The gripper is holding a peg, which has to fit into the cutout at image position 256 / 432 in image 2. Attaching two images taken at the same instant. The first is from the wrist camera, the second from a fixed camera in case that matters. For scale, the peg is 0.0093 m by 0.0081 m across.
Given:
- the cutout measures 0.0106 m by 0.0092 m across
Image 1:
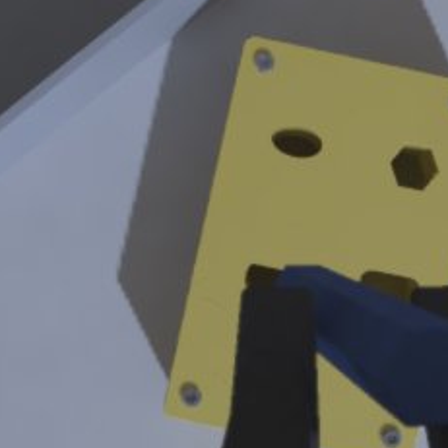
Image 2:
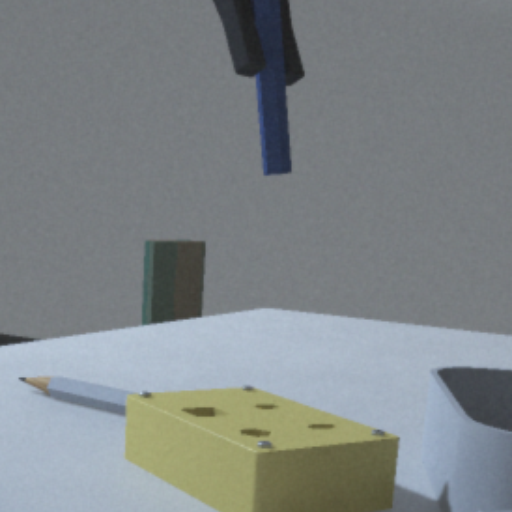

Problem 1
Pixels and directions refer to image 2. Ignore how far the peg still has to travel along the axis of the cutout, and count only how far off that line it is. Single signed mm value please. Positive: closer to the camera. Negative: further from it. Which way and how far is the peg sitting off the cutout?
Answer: -34

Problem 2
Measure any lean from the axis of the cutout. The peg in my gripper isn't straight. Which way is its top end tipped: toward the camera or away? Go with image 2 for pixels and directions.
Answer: Toward the camera.

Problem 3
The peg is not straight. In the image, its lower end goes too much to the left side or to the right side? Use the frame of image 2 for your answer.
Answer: right

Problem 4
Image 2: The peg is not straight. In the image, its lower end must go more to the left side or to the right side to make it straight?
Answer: left

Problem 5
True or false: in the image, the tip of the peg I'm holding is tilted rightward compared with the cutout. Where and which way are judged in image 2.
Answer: True

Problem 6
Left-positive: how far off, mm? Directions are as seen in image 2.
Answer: -1 mm

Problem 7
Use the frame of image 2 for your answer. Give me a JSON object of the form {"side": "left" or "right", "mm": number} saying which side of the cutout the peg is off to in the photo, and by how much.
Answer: {"side": "right", "mm": 1}
